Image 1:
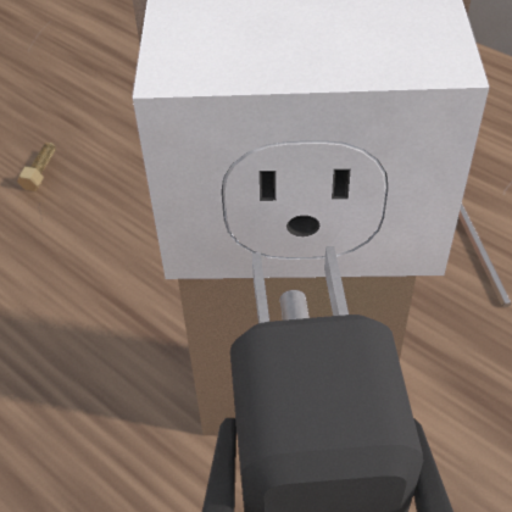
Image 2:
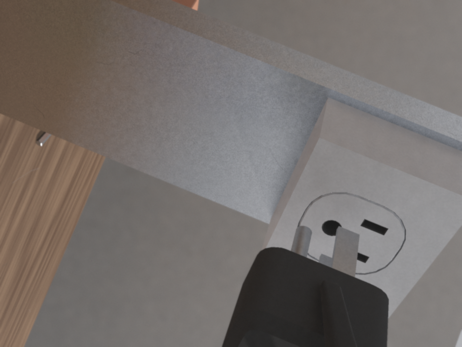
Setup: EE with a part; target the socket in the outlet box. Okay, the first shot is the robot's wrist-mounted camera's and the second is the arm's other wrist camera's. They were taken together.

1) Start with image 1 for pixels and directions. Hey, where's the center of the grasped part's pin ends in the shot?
x=292, y=276
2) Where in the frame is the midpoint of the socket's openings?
x=303, y=204
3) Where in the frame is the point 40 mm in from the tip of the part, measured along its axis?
x=327, y=495
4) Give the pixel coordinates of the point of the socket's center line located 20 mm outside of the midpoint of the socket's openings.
x=309, y=296
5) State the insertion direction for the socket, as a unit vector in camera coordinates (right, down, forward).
[0.04, -0.74, 0.67]
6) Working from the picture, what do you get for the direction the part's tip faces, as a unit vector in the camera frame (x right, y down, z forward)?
[-0.05, -0.73, 0.68]
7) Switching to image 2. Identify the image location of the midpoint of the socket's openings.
x=349, y=235
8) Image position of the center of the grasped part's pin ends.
x=322, y=238
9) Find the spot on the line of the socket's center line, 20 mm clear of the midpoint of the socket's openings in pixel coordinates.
x=345, y=280
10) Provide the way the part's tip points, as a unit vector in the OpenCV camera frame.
[0.26, -0.60, 0.76]
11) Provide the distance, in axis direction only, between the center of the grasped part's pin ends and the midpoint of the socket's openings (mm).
9.4 mm
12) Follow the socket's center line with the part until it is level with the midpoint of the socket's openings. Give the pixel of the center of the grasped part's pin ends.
x=325, y=219
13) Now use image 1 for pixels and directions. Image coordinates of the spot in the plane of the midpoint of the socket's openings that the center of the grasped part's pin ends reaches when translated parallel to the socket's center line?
x=290, y=236
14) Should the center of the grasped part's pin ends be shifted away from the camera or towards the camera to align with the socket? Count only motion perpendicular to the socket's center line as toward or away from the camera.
Towards
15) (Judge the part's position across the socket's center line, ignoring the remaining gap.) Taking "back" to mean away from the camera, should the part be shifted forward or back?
forward
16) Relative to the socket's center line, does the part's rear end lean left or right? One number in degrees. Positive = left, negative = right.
-5.3
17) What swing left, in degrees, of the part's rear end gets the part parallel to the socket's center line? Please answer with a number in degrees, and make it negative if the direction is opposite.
+5.3
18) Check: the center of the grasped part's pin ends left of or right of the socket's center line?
Left
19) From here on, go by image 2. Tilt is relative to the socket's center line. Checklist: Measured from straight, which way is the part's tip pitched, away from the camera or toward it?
The tip is pitched 5.0° toward the camera.
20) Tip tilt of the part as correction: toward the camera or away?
As correction, the tip should be tilted 5.0° away from the camera.
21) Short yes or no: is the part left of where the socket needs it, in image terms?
Yes
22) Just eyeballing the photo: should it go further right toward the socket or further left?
It should go further right.
